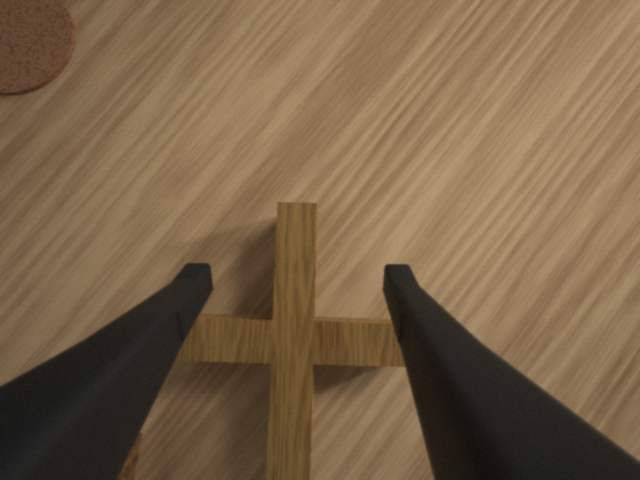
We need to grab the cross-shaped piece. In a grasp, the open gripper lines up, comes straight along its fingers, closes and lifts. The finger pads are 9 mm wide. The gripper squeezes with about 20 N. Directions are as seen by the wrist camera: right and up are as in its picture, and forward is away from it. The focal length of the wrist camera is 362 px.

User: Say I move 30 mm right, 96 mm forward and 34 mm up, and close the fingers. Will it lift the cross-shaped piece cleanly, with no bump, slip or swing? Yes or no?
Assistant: No
